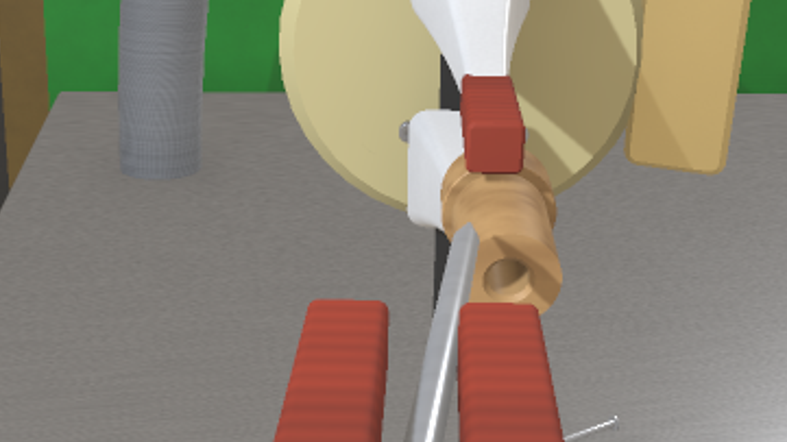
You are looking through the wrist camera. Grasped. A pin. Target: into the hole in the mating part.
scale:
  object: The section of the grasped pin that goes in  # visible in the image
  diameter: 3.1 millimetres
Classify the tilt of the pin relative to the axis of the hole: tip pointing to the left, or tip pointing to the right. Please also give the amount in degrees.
right, 7°
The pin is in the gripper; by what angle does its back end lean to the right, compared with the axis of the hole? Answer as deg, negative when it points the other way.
-7
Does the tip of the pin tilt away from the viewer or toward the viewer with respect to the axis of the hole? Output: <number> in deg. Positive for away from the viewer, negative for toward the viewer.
5
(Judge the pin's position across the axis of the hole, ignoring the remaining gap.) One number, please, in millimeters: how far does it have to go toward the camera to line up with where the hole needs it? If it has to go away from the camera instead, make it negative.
-10.2 mm
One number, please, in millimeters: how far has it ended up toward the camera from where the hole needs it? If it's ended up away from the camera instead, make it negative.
+10.2 mm
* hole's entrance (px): [508, 280]
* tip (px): [469, 223]
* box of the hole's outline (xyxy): [487, 262, 529, 298]
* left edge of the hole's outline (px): [488, 283]
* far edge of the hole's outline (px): [510, 298]
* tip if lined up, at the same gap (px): [510, 291]
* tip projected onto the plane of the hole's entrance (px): [468, 213]
